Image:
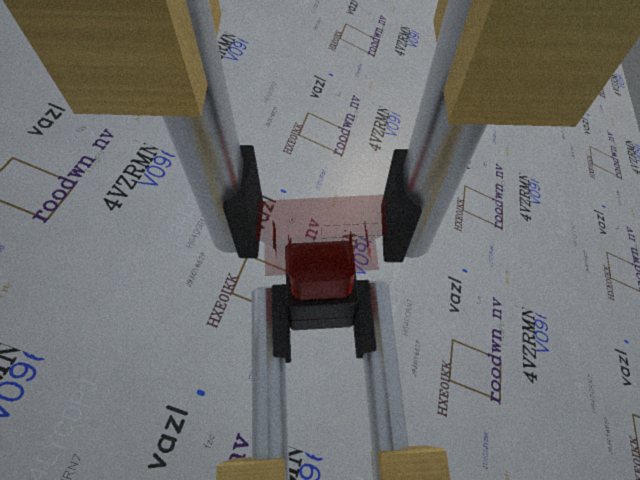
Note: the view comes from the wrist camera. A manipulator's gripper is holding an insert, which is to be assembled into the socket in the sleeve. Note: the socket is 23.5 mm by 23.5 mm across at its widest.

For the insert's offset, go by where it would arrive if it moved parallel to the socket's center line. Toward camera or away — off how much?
2.6 mm toward the camera.
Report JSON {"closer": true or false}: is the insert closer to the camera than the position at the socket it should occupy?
{"closer": true}
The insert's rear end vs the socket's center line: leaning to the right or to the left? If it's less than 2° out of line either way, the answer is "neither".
neither
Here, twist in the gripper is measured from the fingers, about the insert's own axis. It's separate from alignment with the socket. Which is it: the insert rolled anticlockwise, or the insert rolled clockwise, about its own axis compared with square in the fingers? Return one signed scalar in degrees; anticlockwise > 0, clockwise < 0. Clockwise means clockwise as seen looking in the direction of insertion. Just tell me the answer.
5
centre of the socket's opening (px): (320, 272)
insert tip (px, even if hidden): (320, 271)
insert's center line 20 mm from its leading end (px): (321, 247)
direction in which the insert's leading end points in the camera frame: [0.00, 0.48, 0.87]
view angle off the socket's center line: 25°
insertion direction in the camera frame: [-0.01, 0.48, 0.87]
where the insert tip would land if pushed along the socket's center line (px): (320, 278)
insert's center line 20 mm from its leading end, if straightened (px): (321, 247)
